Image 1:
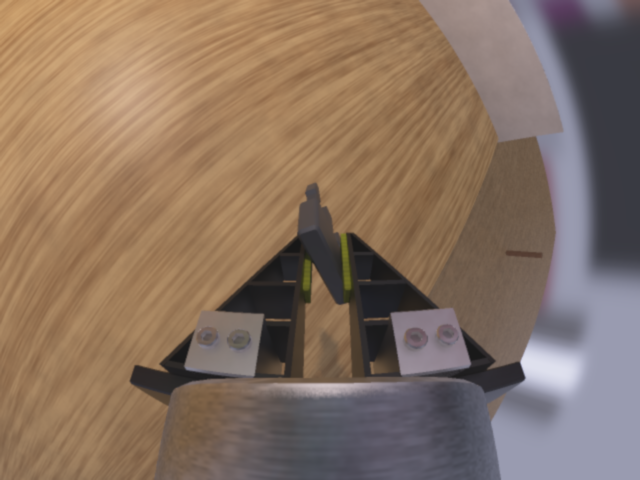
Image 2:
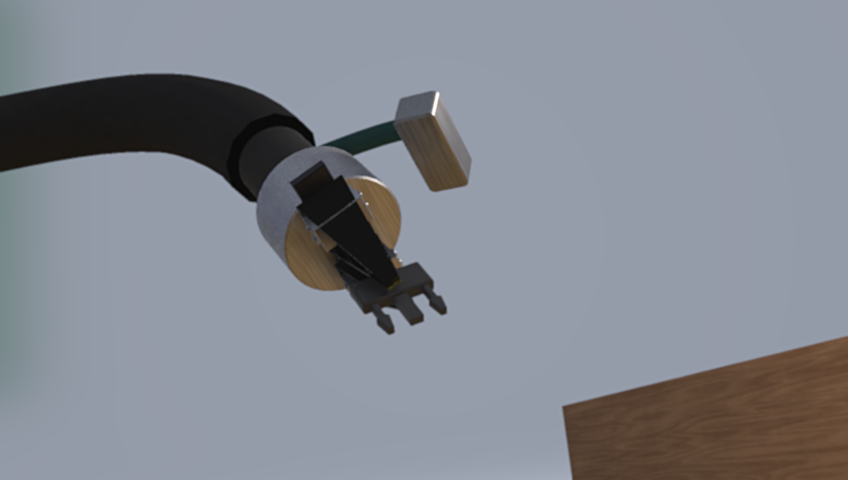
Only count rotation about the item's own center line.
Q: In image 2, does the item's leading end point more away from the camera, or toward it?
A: Toward
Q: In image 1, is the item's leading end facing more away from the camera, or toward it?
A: Away
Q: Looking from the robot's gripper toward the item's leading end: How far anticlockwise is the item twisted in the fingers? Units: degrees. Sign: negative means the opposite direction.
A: 20
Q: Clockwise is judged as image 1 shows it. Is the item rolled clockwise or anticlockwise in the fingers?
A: Anticlockwise
